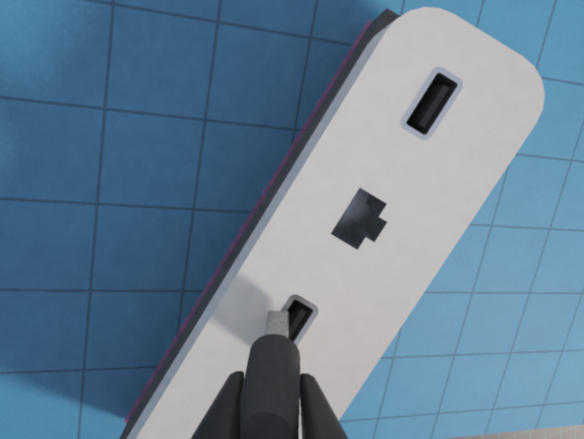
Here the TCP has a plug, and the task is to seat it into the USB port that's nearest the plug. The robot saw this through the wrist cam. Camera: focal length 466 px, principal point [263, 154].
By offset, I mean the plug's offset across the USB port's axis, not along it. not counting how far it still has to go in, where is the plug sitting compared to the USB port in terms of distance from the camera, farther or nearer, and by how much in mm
farther, 1.4 mm
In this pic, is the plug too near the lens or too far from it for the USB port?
Too far
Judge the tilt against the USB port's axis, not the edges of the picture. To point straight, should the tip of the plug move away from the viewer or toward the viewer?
away
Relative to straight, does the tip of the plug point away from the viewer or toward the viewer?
toward
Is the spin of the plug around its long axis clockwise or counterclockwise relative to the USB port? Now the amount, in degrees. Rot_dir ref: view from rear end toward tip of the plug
Counterclockwise, 30°
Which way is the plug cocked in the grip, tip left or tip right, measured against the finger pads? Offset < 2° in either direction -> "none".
Right
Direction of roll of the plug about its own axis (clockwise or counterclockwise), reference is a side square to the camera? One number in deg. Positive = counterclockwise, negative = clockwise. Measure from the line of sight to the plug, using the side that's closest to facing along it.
4
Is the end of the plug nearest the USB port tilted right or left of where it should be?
right
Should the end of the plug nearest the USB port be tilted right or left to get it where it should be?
left
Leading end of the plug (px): [278, 335]
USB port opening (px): [289, 327]
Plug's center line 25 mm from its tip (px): [269, 420]
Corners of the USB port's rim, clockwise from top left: [294, 298], [314, 310], [284, 356], [265, 345]
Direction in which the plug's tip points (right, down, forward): [0.09, -0.18, 0.98]
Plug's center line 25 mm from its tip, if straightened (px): [278, 408]
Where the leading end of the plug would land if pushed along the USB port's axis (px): [278, 333]
